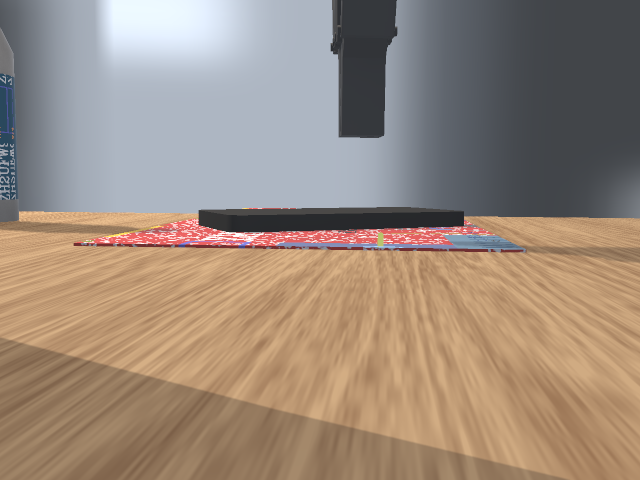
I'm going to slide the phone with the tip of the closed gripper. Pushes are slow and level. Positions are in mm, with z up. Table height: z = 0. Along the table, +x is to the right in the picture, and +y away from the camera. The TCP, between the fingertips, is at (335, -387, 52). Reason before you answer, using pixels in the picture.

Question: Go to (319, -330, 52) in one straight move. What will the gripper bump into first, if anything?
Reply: Path of the gripper's tip: (360, 136) to (329, 142)
Height above the table: 52 mm to 52 mm
Nothing is in the way.
Answer: Nothing
